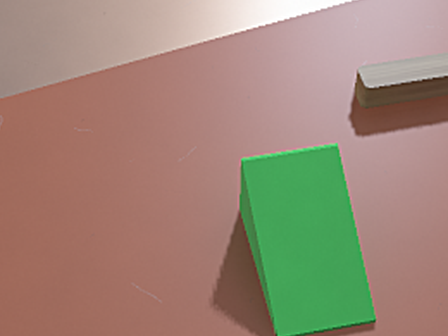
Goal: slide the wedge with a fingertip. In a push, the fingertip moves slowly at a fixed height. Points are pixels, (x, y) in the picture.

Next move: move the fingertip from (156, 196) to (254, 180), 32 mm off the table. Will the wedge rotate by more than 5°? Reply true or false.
true
